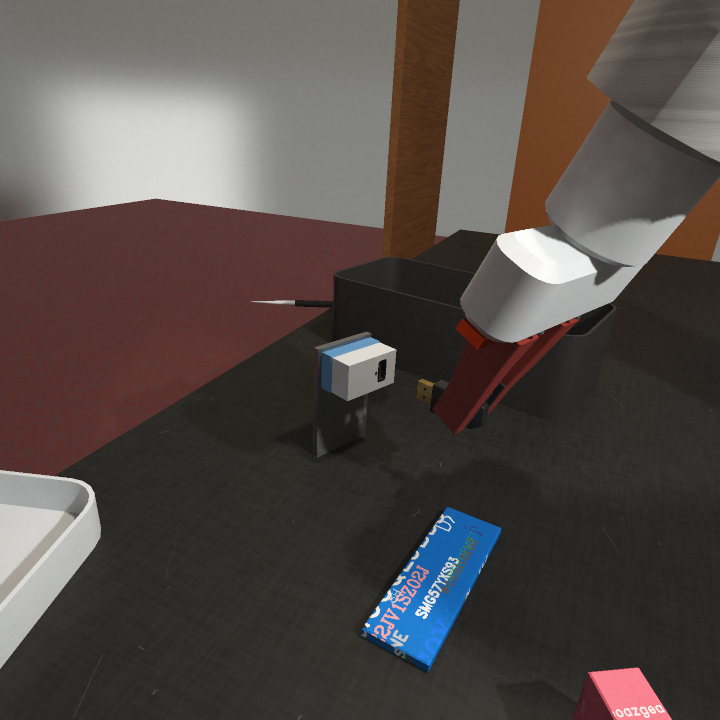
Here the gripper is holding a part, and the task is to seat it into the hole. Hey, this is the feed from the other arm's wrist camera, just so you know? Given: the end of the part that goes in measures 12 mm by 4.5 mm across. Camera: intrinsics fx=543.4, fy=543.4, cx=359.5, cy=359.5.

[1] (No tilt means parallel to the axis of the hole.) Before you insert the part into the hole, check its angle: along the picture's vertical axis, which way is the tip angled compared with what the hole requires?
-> Down
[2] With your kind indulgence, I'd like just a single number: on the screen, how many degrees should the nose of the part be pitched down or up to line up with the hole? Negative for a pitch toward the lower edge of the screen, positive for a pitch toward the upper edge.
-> +3°
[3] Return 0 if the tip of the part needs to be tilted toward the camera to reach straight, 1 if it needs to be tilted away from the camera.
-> 1
